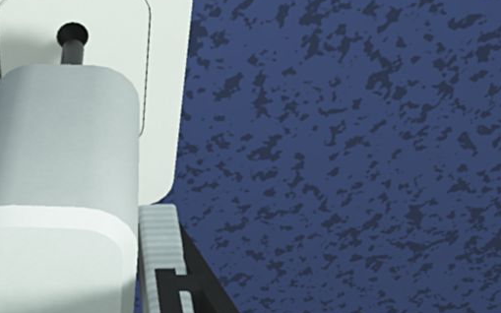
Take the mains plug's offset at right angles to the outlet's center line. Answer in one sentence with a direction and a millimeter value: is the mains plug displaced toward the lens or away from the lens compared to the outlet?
It is displaced 1.3 mm away from the lens.
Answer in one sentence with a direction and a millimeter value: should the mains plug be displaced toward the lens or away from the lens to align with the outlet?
It should be displaced 1.3 mm toward the lens.
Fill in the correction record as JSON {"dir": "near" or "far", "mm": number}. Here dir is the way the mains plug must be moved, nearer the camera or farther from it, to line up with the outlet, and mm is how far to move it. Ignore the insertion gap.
{"dir": "near", "mm": 1.3}
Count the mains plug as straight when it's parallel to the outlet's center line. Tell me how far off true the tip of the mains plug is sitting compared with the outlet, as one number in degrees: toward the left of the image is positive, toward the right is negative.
-5.2°
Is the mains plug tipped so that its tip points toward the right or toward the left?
Its tip points toward the right.
